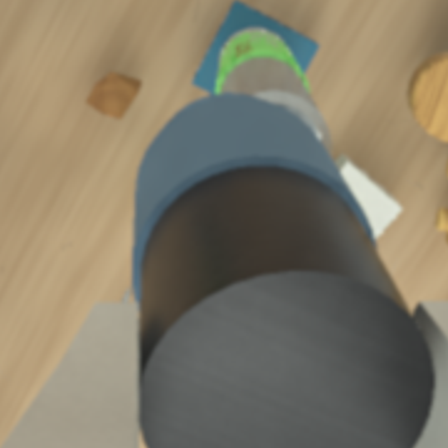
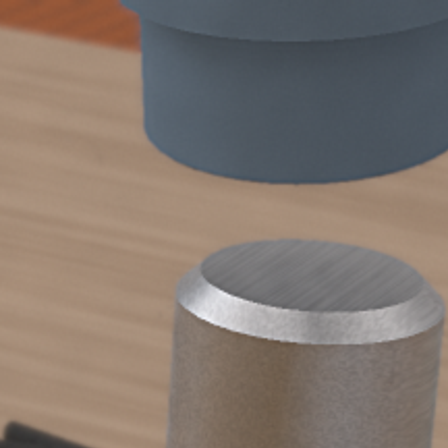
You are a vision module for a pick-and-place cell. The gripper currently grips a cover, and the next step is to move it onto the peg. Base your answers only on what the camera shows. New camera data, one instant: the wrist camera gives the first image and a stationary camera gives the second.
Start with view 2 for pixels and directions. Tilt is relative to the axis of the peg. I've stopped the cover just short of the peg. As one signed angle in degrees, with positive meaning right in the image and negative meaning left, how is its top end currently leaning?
-5°
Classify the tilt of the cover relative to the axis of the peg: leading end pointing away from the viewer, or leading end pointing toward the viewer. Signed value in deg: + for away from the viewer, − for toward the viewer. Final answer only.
6
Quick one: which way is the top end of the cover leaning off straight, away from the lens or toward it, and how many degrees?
Toward the lens, 6°
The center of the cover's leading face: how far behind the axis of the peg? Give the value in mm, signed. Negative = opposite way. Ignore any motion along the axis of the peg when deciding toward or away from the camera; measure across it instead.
8.4
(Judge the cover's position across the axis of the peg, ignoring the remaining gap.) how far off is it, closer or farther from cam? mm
farther, 8.4 mm
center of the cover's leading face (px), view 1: [228, 167]
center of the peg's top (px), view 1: [273, 151]
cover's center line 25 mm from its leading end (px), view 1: [242, 222]
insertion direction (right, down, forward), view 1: [0.10, -0.36, 0.93]
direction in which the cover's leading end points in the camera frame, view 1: [0.00, -0.44, 0.90]
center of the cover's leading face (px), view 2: [306, 122]
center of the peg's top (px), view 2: [311, 274]
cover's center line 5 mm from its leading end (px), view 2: [306, 66]
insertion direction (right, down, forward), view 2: [-0.04, 0.92, 0.40]
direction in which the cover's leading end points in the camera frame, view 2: [0.05, 0.88, 0.48]
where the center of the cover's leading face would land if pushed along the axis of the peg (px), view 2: [297, 241]
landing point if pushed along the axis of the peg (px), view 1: [229, 154]
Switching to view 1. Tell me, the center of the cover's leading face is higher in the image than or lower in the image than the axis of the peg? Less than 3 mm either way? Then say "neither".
neither
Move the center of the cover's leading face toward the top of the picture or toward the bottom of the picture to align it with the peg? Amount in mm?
0.8 mm up
